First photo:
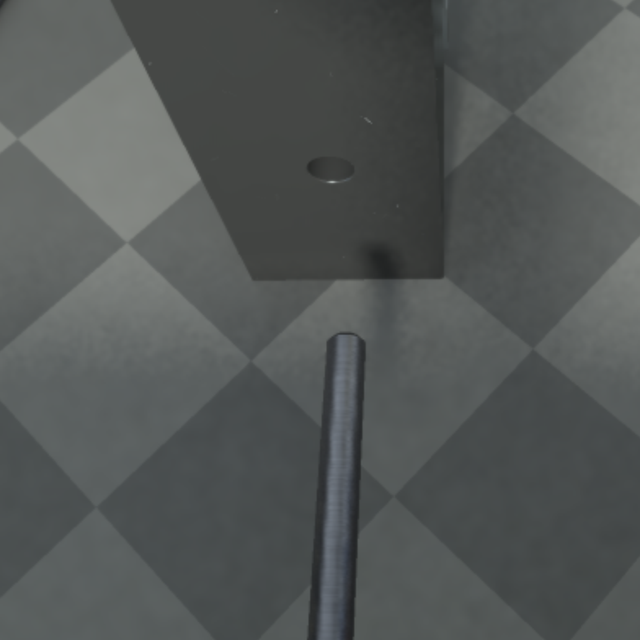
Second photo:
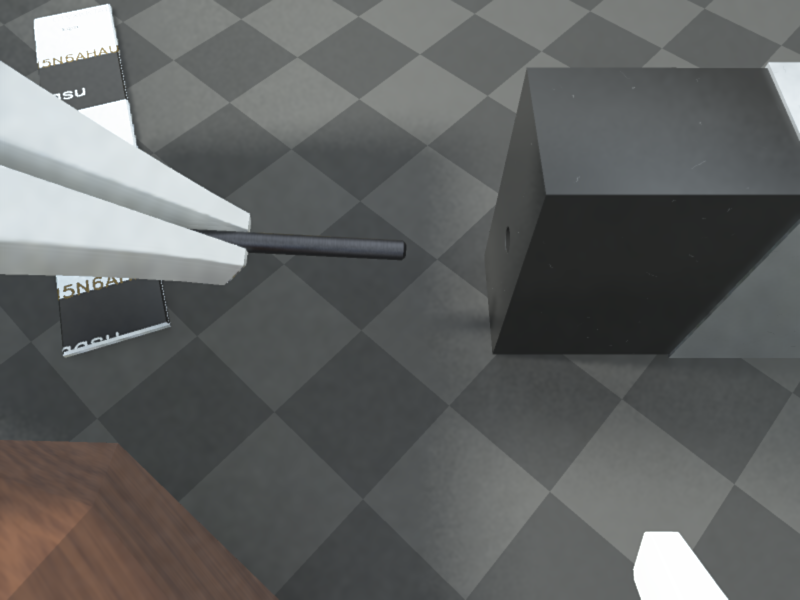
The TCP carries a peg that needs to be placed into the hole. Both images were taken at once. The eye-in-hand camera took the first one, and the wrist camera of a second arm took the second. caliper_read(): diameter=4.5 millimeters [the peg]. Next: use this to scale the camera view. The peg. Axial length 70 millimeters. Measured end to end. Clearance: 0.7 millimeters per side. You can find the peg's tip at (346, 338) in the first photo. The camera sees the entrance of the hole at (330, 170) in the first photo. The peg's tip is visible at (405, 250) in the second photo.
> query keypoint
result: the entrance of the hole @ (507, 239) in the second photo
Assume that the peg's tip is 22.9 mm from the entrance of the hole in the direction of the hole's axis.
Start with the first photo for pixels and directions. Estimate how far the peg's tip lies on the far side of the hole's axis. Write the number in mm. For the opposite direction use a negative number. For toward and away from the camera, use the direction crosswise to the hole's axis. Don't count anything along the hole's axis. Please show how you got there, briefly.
The first photo: leading end at (346, 338), hole at (330, 170)
The second photo: leading end at (405, 250), hole at (507, 239)
Let g be the gap along the axis, d the offset away from the first photo's camera, and s the offset to the right in the first photo
s ≈ 2.9 mm
In the first photo it looks 19.1 mm out along the axis: 0.85 g + 0.53 d - 0.01 s = 19.1
In the second photo it looks 22.2 mm out along the axis: 0.98 g + 0.16 d - 0.08 s = 22.2
Solving: g = 23.0 mm, d = -0.8 mm
Answer: -0.8
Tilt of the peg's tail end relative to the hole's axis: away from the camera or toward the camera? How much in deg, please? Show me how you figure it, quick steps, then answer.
Leading end at (346, 338)
30 mm back along its center line: (332, 606)
If it were straight, that would be at (334, 610)
The difference has a component of 2.6 px toward the camera
At about 0.89 px/mm, that's 2.6 / 0.89 = 2.9 mm
Its tail end leans asin(2.9 / 30) = 6° that way, so its leading end points away from the camera
Answer: 6 deg toward
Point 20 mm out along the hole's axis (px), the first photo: (322, 315)
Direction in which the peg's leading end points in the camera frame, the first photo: [0.01, -0.87, 0.49]
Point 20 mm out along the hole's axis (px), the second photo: (418, 239)
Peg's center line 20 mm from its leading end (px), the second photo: (314, 245)
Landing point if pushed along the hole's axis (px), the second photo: (508, 250)
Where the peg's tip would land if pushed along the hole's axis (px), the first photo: (354, 168)
